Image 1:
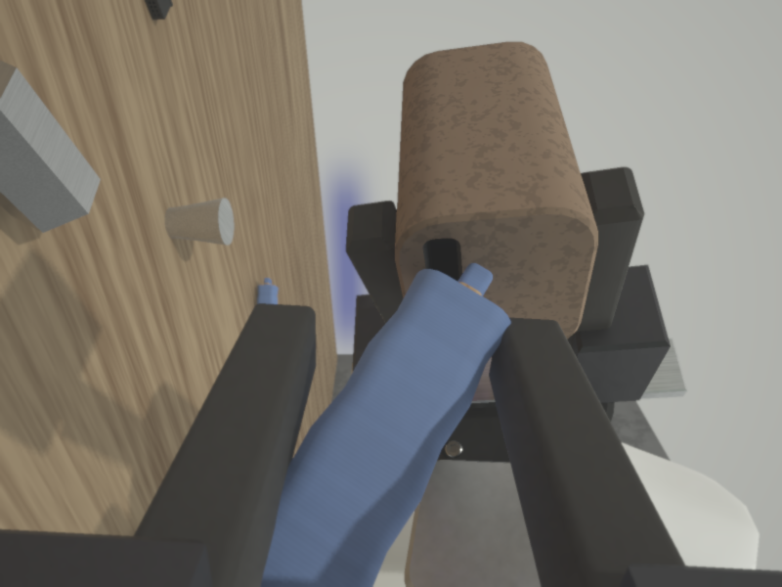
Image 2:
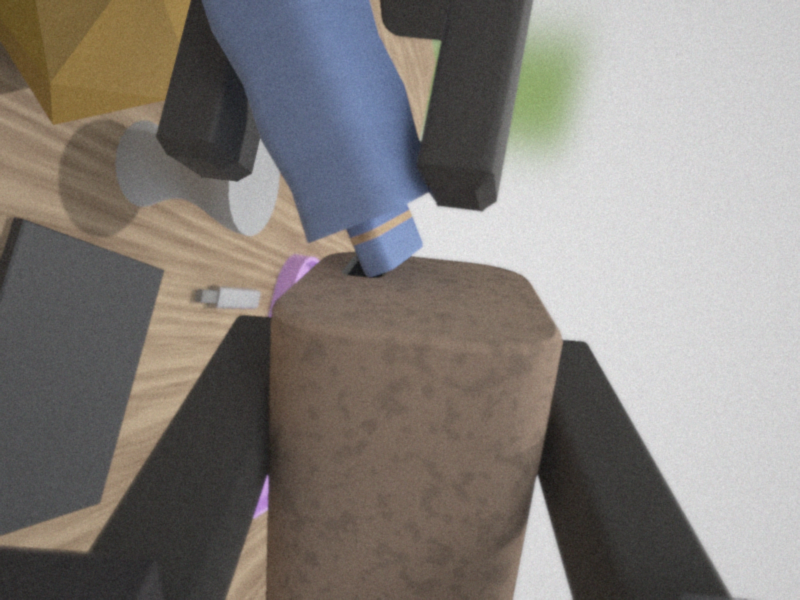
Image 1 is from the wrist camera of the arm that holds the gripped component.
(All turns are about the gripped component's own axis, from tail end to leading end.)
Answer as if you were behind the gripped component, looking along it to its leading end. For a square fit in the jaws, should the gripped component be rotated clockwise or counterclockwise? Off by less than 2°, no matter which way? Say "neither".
Counterclockwise

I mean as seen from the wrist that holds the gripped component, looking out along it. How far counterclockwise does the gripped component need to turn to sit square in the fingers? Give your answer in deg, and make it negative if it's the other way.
9.3

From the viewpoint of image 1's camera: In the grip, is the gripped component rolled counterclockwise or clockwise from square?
Clockwise
